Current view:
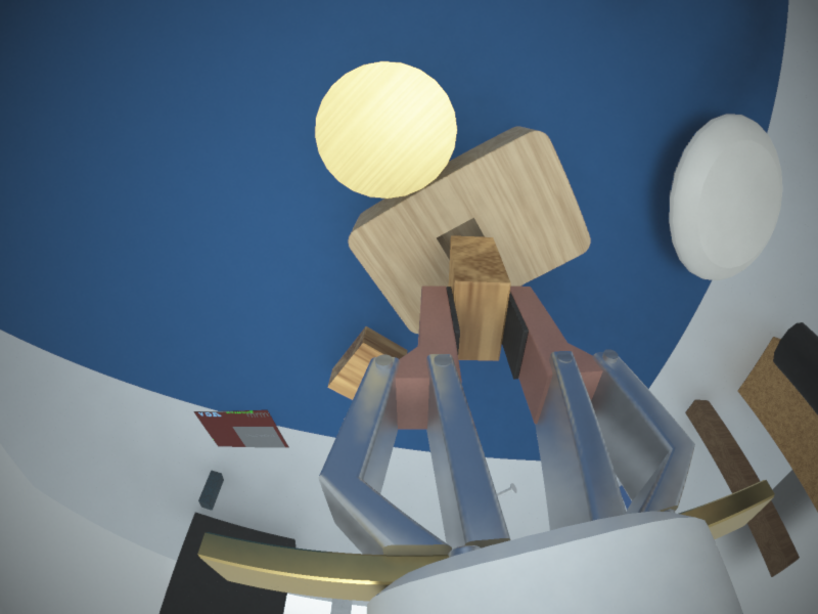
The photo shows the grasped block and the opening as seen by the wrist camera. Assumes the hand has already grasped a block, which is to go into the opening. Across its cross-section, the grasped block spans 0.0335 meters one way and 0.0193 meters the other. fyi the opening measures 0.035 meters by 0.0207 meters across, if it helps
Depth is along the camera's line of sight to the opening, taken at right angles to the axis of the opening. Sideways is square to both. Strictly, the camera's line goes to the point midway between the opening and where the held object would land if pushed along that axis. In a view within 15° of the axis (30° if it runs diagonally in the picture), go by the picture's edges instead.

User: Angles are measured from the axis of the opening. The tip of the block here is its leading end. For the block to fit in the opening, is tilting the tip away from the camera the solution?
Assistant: No
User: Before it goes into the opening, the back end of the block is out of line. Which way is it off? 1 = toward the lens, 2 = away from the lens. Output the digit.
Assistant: 1
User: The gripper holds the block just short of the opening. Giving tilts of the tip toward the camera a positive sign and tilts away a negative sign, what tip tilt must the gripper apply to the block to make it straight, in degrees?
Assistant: +2°
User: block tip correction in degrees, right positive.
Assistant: -3
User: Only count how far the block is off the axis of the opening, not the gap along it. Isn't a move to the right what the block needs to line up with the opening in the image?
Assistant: Yes
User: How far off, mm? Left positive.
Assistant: 2.9 mm
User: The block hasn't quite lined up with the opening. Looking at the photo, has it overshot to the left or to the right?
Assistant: It has overshot to the left.
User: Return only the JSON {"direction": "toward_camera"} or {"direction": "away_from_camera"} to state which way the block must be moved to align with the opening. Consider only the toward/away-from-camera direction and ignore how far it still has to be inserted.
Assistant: {"direction": "toward_camera"}
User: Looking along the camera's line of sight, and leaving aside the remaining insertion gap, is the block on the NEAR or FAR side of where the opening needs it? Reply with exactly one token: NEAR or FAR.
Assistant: FAR
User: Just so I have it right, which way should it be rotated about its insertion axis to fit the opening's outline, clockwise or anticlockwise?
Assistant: Anticlockwise
